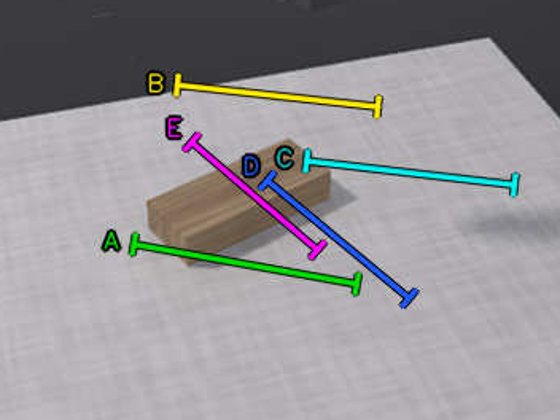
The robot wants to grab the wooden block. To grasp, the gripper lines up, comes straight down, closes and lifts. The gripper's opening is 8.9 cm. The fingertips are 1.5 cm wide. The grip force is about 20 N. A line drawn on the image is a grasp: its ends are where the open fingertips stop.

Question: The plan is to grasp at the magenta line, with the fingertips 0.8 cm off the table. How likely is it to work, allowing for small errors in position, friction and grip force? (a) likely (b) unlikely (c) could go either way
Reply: a
